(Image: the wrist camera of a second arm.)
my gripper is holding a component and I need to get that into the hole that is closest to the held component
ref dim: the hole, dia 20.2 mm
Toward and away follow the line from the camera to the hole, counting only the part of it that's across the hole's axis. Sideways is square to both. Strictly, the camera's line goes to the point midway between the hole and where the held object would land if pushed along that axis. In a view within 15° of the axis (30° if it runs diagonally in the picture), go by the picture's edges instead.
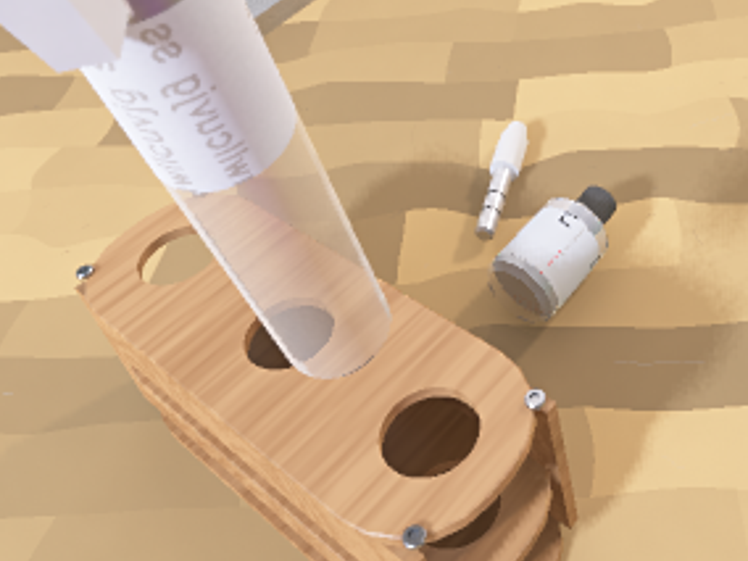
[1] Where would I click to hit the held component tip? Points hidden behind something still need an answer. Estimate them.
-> (338, 329)
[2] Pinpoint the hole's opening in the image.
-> (429, 430)
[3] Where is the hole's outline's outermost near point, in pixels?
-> (446, 472)
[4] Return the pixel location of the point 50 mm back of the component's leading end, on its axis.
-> (233, 150)
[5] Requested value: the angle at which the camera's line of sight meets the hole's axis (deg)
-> 36°
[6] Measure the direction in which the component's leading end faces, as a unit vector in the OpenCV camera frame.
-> [0.10, 0.64, 0.77]
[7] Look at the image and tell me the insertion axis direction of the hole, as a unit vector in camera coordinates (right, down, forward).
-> [0.12, 0.78, 0.61]
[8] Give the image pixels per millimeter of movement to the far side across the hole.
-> 4.3
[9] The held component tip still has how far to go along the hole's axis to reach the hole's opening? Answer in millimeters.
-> 35.8 mm
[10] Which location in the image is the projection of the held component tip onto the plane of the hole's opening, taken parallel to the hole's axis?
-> (386, 448)
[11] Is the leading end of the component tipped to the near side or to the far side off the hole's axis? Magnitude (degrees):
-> far side, 12°
